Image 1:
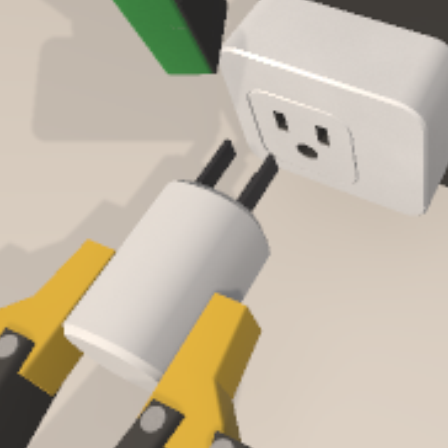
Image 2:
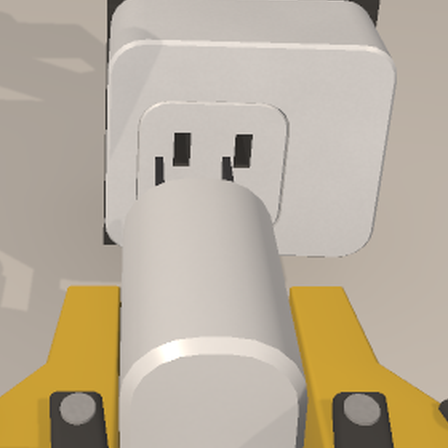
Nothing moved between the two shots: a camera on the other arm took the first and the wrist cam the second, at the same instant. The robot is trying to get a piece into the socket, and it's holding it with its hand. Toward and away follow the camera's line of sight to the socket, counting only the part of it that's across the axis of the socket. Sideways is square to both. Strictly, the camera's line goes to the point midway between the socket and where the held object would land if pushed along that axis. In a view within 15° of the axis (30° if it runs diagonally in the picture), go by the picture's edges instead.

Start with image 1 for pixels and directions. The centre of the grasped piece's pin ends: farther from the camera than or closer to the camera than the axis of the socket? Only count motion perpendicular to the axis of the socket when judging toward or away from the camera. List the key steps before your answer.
Image 1: tip at [257, 164], socket at [304, 139]
Image 2: tip at [191, 191], socket at [210, 171]
Let g be the gap along the axis, d the offset away from image 1's camera, and s the offset to the right in image 1
s ≈ -6.8 mm
In image 1 it looks 11.7 mm out along the axis: 0.89 g + 0.45 d + 0.01 s = 11.7
In image 2 it looks -4.2 mm across the axis (right is positive): -0.58 d + 0.81 s = -4.2
Solving: g = 14.4 mm, d = -2.3 mm
So: closer
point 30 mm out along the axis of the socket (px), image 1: [246, 231]
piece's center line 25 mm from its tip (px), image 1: [202, 246]
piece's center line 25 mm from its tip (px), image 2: [199, 280]
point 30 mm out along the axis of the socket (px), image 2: [222, 267]
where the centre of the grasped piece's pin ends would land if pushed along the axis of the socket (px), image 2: [188, 150]
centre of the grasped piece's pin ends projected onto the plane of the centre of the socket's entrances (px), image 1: [285, 123]
